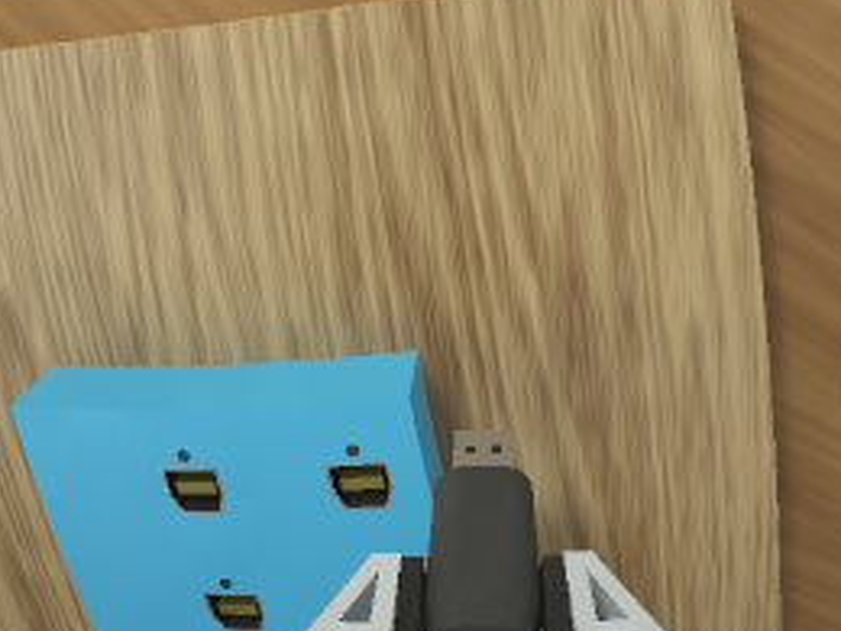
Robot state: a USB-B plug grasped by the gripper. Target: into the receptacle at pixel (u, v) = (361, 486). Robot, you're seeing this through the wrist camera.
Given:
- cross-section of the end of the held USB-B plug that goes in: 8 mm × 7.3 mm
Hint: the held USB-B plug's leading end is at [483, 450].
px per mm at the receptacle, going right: 6.8
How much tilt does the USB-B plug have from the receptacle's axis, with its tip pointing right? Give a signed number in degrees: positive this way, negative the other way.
0
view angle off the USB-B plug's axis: 31°
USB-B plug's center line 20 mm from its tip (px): [483, 529]
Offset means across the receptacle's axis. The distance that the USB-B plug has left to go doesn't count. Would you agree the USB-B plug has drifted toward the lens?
Yes
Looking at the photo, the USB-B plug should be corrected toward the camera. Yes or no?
No
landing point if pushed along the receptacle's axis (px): [483, 444]
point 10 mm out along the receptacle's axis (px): [352, 523]
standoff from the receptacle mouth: 2 mm
